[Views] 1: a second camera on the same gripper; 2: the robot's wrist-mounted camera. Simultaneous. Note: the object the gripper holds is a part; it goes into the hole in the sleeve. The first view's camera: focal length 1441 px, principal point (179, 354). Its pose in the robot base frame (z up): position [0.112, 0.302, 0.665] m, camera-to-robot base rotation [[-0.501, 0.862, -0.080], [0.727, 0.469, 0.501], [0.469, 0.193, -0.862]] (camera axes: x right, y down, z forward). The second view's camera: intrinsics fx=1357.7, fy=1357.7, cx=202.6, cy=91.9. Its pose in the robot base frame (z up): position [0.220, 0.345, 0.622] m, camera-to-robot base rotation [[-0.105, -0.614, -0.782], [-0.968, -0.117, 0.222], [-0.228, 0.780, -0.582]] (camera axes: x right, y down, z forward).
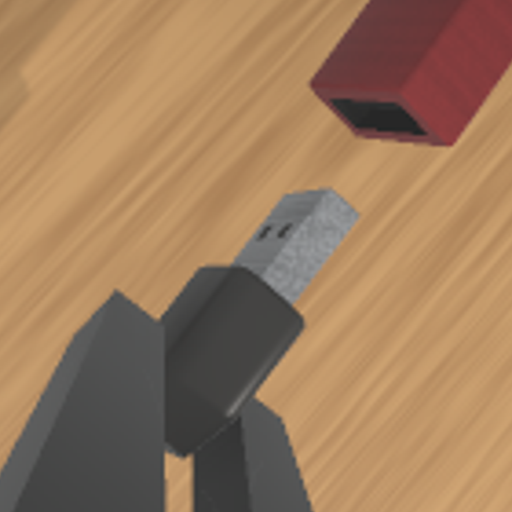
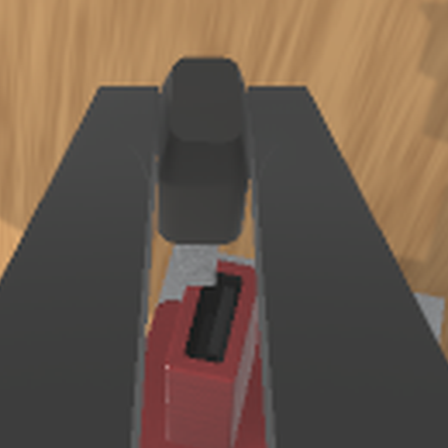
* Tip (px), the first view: (322, 203)
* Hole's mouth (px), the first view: (376, 116)
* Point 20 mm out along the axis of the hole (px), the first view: (263, 274)
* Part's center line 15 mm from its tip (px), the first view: (236, 315)
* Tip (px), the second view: (195, 243)
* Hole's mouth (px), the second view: (214, 315)
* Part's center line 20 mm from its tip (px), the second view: (202, 152)
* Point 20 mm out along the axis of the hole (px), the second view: (216, 233)
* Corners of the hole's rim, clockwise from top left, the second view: (206, 268), (244, 276), (222, 364), (182, 356)
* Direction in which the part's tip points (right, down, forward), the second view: [-0.04, 0.59, 0.81]
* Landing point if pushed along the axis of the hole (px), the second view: (195, 279)
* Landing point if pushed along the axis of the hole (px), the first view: (371, 135)
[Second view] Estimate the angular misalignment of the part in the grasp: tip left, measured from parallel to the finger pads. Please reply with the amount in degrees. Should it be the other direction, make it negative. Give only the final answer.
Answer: 2
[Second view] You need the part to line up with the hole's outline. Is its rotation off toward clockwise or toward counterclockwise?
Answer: It's off toward counterclockwise.
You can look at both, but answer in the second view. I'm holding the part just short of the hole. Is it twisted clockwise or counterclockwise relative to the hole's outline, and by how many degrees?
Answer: Counterclockwise, 13 degrees.
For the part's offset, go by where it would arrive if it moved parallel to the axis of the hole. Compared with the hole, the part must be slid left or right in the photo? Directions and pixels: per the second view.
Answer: Right
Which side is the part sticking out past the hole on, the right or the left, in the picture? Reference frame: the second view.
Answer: left
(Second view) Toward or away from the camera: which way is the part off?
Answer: Away from the camera
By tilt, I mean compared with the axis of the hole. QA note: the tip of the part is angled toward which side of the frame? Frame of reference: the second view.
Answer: Left
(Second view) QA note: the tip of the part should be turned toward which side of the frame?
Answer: Right
